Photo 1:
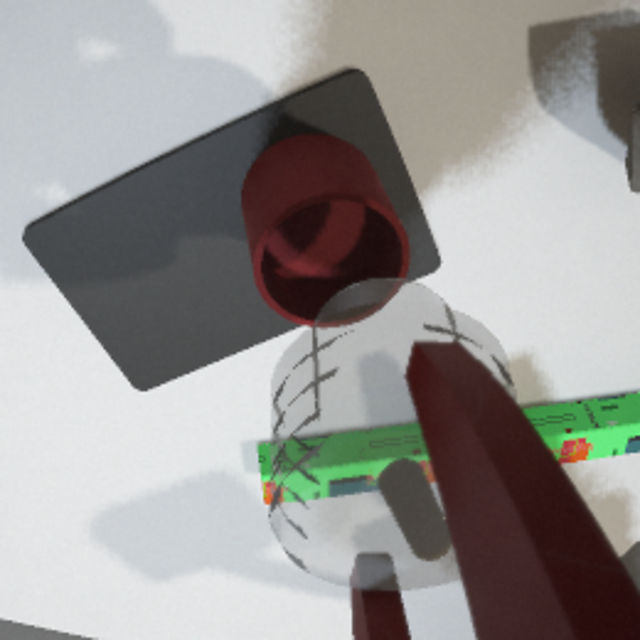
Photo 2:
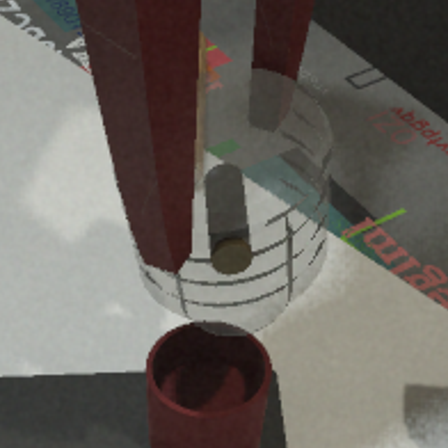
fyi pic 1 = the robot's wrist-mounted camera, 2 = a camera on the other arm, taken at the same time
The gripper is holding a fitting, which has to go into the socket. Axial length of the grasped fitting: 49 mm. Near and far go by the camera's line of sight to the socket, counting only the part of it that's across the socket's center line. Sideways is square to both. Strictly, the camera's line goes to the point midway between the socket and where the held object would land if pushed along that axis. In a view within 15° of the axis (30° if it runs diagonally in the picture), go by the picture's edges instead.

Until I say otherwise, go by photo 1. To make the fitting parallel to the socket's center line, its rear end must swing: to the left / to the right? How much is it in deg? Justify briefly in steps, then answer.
Tip at (383, 329)
30 mm back along its center line: (397, 444)
If it were straight, that would be at (417, 429)
The difference has a component of 23.7 px to the left
At about 5.42 px/mm, that's 23.7 / 5.42 = 4.4 mm
Its rear end leans asin(4.4 / 30) = 8° that way, so its tip points to the right
Answer: right, 8°
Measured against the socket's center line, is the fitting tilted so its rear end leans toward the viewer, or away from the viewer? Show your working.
If it were straight, the fitting would be seen about 39° from end-on
It's seen about 45° from end-on
Its rear end leans 45 - 39 = 6° away from the viewer, so its tip points toward the viewer
Answer: away
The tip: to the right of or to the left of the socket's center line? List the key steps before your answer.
Tip at (383, 329), socket at (332, 264)
Gap along the axis ≈ 29.7 mm
Pushed straight in, it lands at (356, 254)
Its miss has a component of 25.3 px to the right
Scale that way ≈ 4.18 px/mm
Offset = 25.3 / 4.18 = 6.1 mm
Answer: right
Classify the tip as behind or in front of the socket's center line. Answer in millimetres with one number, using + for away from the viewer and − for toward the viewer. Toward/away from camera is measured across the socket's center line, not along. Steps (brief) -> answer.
Photo 1: tip at (383, 329), socket at (332, 264)
Photo 2: tip at (235, 293), socket at (208, 367)
Let g be the gap along the axis, d the offset away from photo 1's camera, and s the offset to the right in photo 1
s ≈ 6.1 mm
In photo 1 it looks 16.1 mm out along the axis: 0.56 g + 0.83 d - 0.02 s = 16.1
In photo 2 it looks 19.9 mm out along the axis: 0.65 g - 0.76 d + 0.02 s = 19.9
Solving: g = 29.8 mm, d = -0.6 mm
Answer: -0.6
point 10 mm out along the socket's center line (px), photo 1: (340, 287)
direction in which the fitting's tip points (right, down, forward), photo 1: [0.09, -0.79, 0.61]
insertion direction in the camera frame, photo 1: [-0.01, -0.70, 0.71]
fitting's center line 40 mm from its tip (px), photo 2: (222, 171)
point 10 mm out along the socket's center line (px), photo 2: (210, 344)
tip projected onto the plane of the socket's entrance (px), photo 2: (228, 366)
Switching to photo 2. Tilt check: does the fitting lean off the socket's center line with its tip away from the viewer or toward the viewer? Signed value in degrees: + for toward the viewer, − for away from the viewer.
-5
